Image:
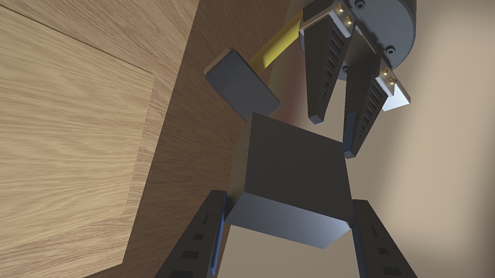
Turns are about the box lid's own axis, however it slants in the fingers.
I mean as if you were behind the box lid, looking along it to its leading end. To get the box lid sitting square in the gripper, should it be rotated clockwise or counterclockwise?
Counterclockwise

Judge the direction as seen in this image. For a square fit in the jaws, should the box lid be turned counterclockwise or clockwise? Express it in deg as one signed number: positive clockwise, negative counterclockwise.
-22

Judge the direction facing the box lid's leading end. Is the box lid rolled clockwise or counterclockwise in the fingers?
Counterclockwise

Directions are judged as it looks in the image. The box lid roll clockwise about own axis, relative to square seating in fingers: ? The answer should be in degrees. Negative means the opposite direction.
22
